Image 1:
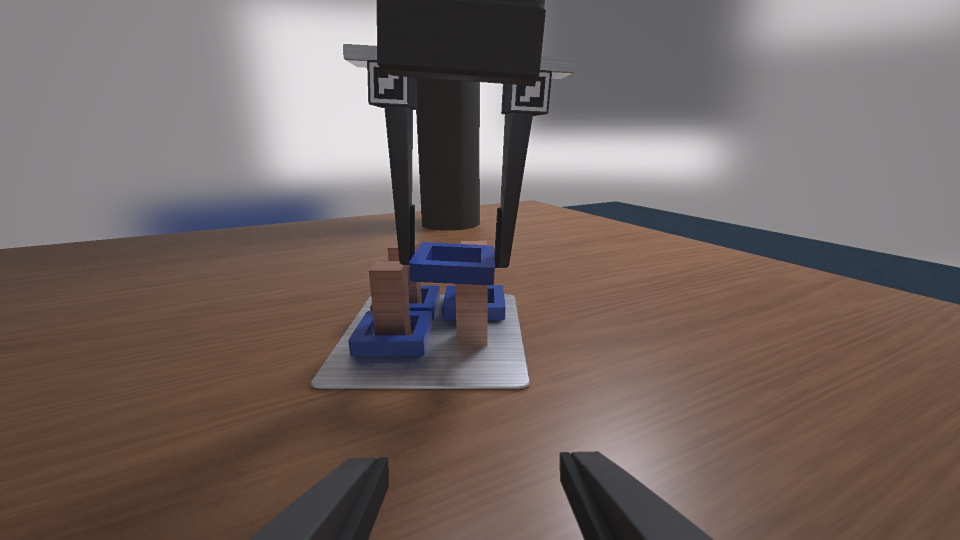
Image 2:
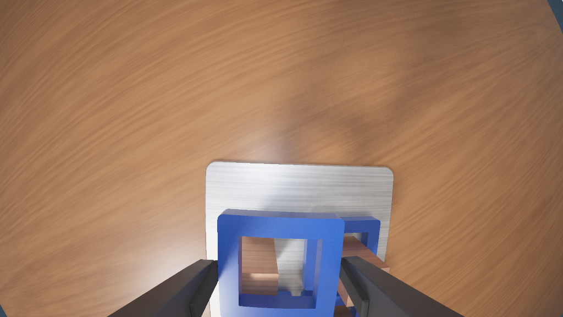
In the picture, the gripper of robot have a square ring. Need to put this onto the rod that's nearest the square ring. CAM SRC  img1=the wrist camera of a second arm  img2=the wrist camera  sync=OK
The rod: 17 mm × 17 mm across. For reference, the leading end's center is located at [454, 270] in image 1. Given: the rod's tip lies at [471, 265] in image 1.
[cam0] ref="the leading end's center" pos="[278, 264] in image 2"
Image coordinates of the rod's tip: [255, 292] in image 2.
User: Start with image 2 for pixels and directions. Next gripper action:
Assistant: Tilt the square ring's tail end 3° to the right, pivoting on its leading end. Move the square ring 9.0 mm to the left and 12.4 mm away from the viewer. Then push it straight on.
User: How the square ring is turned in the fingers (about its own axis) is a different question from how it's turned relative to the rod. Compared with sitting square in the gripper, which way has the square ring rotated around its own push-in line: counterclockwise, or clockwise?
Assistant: It has rotated clockwise, by 4 degrees.
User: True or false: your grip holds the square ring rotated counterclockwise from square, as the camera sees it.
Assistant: False
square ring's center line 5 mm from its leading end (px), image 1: [454, 261]
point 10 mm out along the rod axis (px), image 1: [471, 247]
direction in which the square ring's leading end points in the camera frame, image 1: [-0.05, 0.95, 0.31]
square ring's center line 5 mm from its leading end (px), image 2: [278, 270]
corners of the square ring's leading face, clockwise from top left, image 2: [223, 208], [338, 212], [327, 309], [225, 305]
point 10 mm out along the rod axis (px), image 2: [254, 306]
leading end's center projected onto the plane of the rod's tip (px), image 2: [278, 263]
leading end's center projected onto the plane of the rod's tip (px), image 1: [454, 272]
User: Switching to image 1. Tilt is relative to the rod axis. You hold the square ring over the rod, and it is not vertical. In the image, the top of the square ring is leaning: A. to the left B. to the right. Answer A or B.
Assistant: B
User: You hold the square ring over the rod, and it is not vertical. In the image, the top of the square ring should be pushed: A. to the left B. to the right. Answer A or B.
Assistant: A
